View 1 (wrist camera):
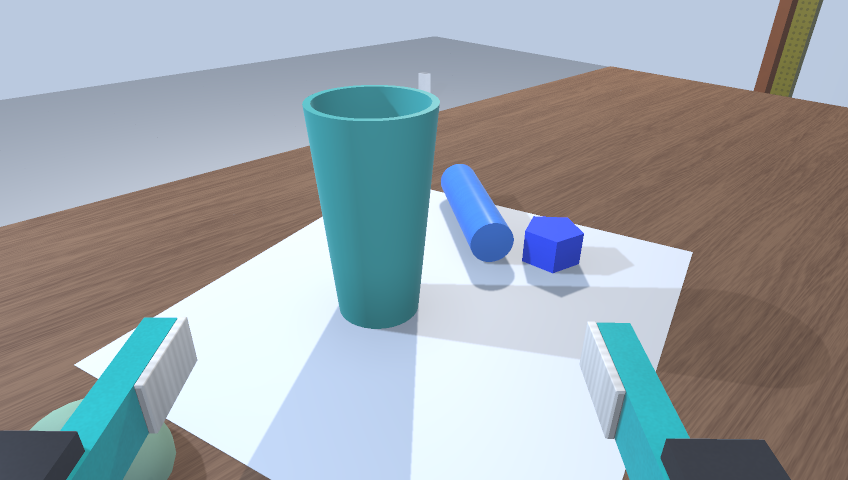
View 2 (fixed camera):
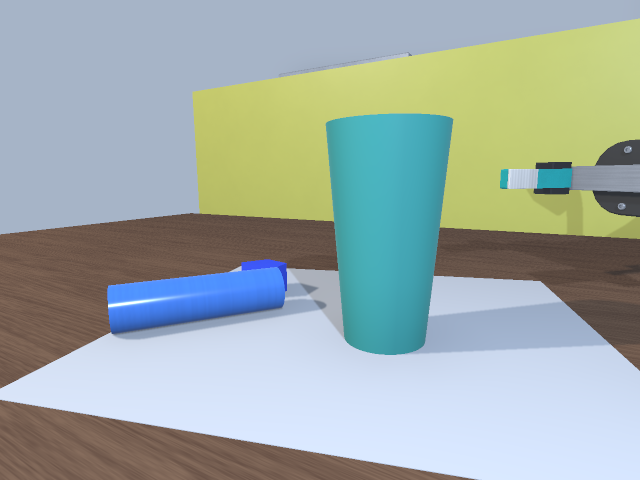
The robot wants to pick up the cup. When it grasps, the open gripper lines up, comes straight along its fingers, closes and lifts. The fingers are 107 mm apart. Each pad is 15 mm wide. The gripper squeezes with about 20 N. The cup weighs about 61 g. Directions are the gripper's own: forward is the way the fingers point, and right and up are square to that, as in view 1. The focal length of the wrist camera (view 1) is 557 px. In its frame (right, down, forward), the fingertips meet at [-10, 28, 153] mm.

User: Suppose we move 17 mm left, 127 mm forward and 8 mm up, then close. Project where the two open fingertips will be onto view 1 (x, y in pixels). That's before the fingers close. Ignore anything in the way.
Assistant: [254, 150] and [483, 153]

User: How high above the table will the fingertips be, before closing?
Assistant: 92 mm

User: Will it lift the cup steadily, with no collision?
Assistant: Yes

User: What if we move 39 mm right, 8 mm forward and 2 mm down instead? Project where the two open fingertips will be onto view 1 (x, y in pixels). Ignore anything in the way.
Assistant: [337, 327] and [709, 331]

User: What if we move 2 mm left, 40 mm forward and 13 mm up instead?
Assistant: [225, 228] and [554, 231]

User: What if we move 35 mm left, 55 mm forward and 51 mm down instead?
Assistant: [182, 350] and [445, 353]

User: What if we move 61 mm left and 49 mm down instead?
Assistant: [29, 458] and [366, 462]
